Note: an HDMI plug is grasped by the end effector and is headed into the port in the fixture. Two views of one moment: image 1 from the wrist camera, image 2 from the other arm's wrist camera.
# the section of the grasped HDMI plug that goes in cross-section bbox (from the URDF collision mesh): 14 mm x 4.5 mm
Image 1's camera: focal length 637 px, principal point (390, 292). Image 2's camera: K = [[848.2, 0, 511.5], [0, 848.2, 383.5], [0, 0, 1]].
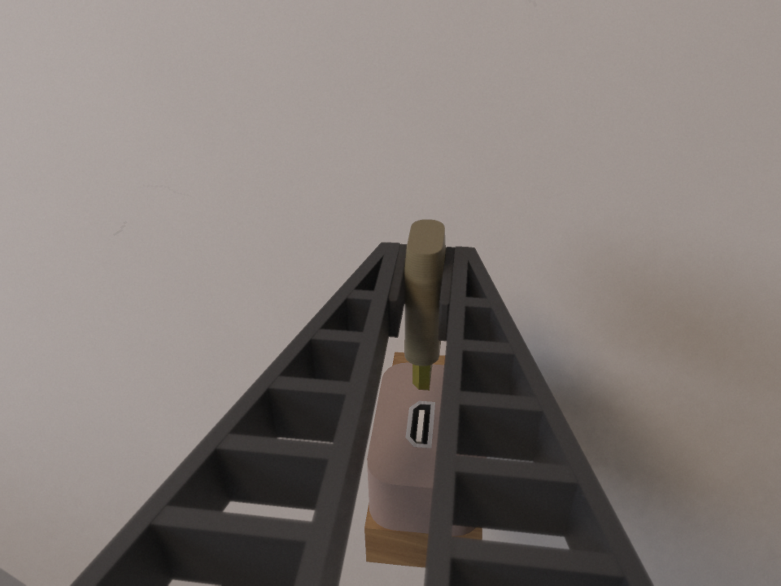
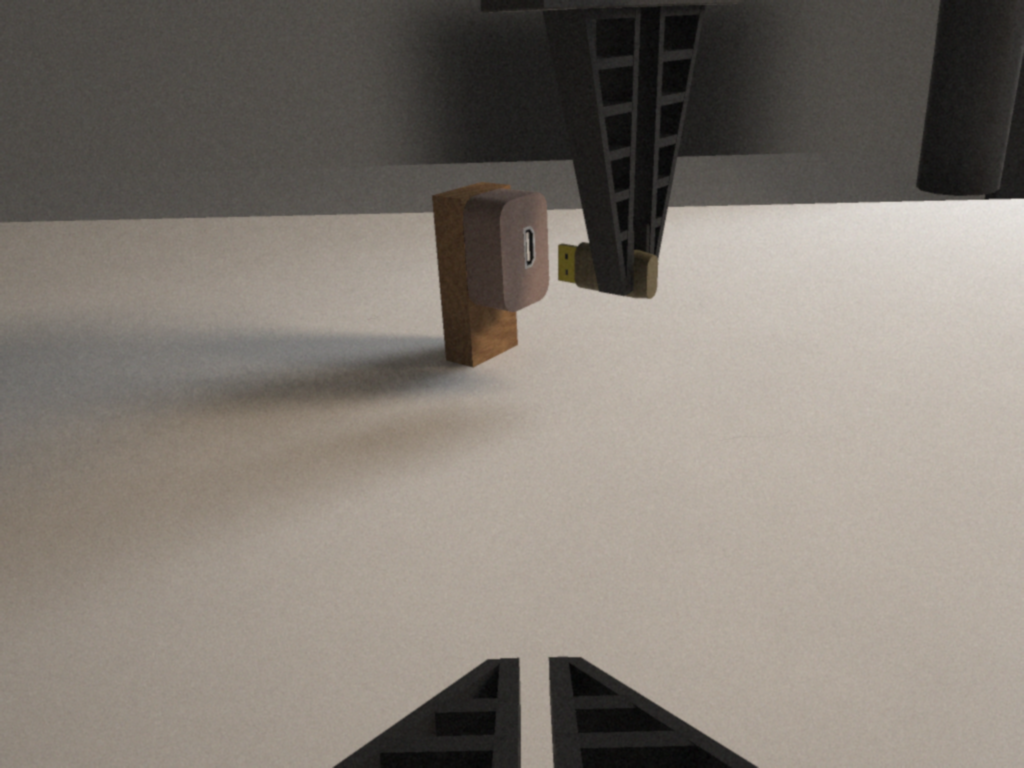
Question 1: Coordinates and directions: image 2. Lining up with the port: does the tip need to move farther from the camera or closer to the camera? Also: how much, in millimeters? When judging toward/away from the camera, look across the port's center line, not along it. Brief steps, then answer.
Image 2: tip at (560, 261), port at (529, 246)
Image 1: tip at (422, 371), port at (420, 423)
Let g be the gap along the axis, d the offset away from image 2's camera, and s the offset downward in image 2
s ≈ 3.7 mm
In image 2 it looks 12.7 mm out along the axis: 0.81 g + 0.59 d = 12.7
In image 1 it looks 0.3 mm across the axis (right is positive): -0.93 d + 0.38 s = 0.3
Solving: g = 14.8 mm, d = 1.2 mm
=> closer, 1.2 mm

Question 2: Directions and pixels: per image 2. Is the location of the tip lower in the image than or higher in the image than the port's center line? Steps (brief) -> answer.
Tip at (560, 261), port at (529, 246)
Gap along the axis ≈ 15.0 mm
Pushed straight in, it lands at (529, 256)
Its miss has a component of 9.4 px down in the image
Scale that way ≈ 2.57 px/mm
Offset = 9.4 / 2.57 = 3.7 mm
=> lower

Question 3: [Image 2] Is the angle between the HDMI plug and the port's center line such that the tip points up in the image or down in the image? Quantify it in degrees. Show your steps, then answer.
Tip at (560, 261)
30 mm back along its center line: (628, 273)
If it were straight, that would be at (628, 272)
The difference has a component of 1.0 px down in the image
At about 2.78 px/mm, that's 1.0 / 2.78 = 0.4 mm
Its tail end leans asin(0.4 / 30) = 1° that way, so its tip points up in the image
=> up, 1 degree

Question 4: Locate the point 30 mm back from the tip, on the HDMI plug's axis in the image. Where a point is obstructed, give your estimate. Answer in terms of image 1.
(425, 273)

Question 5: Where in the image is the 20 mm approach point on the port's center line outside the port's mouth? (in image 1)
(421, 367)

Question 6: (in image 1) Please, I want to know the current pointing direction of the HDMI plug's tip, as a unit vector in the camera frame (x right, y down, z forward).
[0.01, 0.82, 0.57]

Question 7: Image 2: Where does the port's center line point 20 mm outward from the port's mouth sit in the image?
(571, 253)

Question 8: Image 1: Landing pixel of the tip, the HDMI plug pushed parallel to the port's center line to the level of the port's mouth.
(421, 412)
